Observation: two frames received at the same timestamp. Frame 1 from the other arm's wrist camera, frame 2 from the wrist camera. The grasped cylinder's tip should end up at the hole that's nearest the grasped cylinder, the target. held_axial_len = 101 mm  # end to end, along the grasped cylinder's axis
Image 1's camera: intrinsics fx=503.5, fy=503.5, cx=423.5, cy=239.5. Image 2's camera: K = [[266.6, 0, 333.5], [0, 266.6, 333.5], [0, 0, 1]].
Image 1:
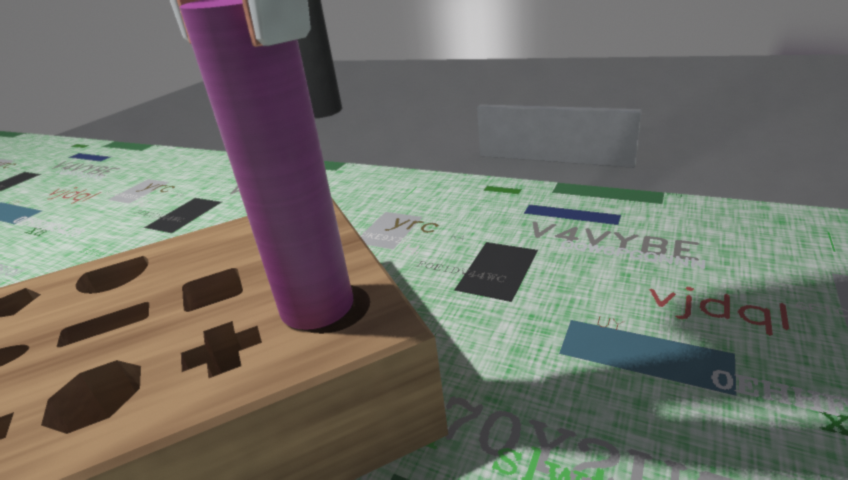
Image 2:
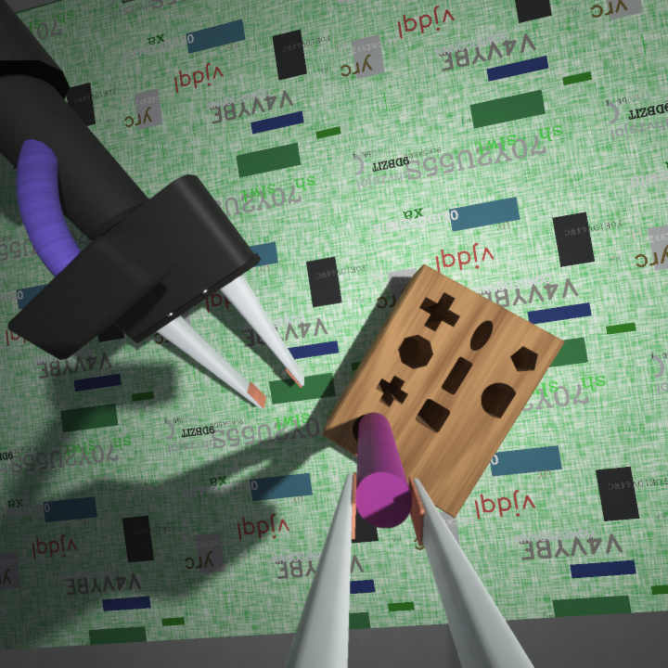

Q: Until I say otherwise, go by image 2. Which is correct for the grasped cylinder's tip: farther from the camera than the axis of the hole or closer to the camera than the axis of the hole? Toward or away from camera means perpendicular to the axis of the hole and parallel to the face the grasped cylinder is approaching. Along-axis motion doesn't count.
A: closer
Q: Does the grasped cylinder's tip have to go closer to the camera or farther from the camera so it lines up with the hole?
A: farther
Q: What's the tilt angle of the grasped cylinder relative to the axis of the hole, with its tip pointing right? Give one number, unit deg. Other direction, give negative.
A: 1
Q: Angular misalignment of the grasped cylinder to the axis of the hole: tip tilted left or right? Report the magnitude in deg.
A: 1 deg right
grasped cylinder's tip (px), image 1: (316, 304)
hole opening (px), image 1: (332, 307)
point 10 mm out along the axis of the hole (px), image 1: (326, 285)
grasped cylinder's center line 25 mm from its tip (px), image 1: (301, 246)
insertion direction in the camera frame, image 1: [0.11, 0.85, 0.52]
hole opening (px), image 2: (368, 430)
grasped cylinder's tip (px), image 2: (374, 428)
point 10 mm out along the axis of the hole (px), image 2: (369, 434)
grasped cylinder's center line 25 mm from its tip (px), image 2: (375, 439)
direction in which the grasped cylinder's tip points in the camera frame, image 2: [0.11, 0.01, 0.99]
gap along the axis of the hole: 2 mm
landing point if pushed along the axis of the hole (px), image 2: (374, 427)
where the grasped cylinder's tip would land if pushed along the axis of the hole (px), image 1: (317, 307)
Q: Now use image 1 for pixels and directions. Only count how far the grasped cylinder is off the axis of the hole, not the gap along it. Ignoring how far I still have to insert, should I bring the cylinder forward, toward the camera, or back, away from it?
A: I should bring it forward.
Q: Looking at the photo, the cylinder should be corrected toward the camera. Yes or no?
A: Yes
